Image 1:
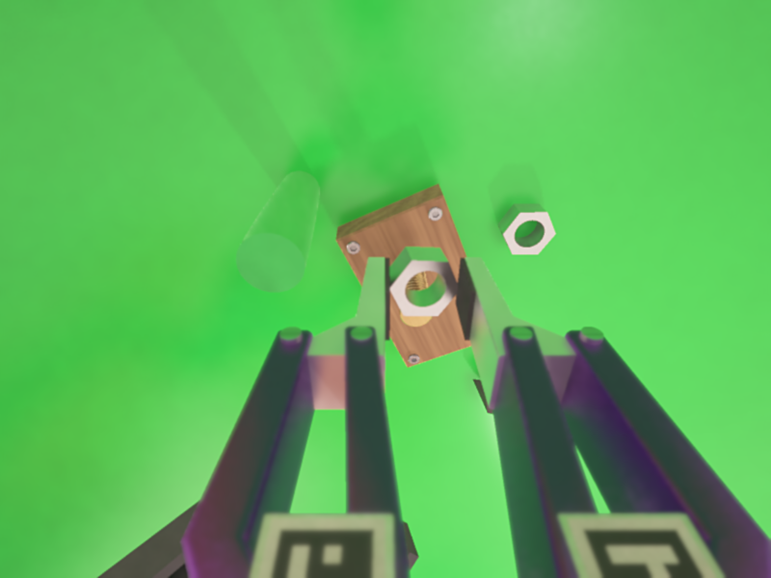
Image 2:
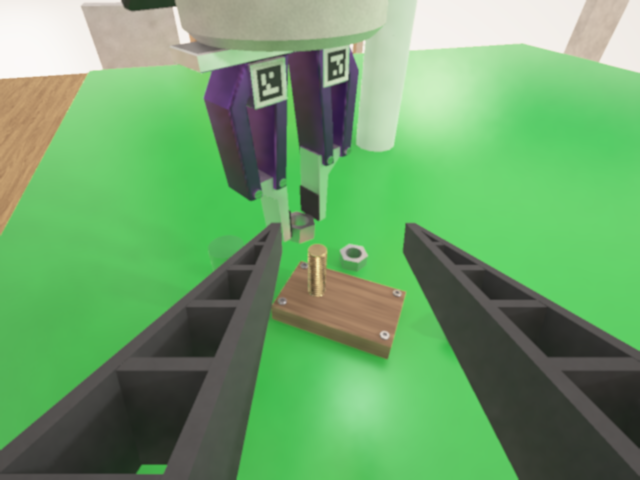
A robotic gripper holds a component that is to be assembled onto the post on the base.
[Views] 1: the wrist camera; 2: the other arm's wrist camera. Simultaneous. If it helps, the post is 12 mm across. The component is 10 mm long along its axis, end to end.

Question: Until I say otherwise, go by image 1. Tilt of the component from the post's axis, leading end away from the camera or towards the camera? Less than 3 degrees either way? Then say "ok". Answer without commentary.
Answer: ok
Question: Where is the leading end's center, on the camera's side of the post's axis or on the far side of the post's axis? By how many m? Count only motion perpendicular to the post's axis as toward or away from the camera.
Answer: Camera's side, 0.017 m
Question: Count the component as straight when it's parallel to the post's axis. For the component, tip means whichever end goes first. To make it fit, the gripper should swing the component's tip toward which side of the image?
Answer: Right
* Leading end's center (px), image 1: [418, 273]
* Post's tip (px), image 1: [416, 314]
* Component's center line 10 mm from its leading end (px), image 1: [425, 289]
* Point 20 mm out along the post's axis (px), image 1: [422, 352]
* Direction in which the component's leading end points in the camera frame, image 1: [-0.15, -0.51, 0.85]
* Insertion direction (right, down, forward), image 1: [-0.03, -0.54, 0.84]
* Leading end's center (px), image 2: [297, 234]
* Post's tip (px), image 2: [317, 249]
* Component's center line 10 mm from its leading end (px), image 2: [298, 220]
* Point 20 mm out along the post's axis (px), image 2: [318, 223]
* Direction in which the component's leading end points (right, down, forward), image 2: [-0.08, 0.83, 0.56]
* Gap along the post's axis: 0.002 m
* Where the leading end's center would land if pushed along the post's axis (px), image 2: [297, 236]
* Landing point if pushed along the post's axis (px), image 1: [417, 270]
